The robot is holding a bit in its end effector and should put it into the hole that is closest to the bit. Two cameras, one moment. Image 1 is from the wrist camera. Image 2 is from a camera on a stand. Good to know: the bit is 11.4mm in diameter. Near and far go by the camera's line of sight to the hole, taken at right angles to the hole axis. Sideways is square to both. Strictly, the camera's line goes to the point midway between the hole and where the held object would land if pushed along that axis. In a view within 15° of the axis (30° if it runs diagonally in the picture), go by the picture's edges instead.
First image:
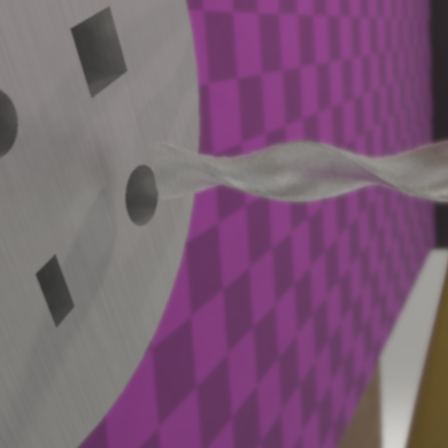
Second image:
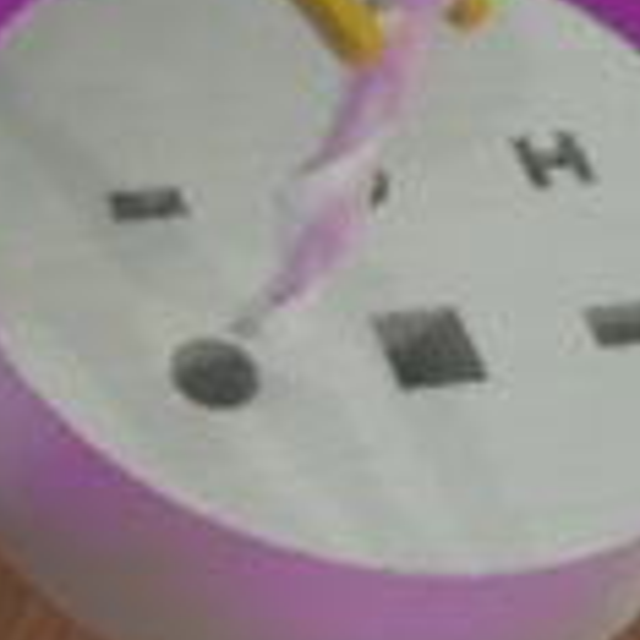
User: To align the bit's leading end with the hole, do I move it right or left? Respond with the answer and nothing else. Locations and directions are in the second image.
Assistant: Left

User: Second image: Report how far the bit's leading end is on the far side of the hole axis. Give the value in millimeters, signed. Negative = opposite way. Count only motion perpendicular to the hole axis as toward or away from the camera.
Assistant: 5.5

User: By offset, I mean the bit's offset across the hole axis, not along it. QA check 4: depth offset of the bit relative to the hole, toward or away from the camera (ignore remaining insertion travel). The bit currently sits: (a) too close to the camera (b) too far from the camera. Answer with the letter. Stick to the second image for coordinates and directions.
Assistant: b

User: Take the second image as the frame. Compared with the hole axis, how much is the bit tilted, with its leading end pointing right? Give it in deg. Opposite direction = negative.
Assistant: 0

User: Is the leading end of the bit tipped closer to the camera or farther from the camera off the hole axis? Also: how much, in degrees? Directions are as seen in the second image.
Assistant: Farther, 1°
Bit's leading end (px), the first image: (160,170)
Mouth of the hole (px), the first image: (142,195)
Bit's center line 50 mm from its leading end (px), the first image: (429,171)
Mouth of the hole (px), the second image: (214,373)
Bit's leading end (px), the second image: (269,326)
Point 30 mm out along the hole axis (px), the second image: (271,227)
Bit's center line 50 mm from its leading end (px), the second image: (373,66)
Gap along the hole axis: 6.1 mm
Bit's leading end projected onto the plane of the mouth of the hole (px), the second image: (257,355)
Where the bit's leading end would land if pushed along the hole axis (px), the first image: (128,170)
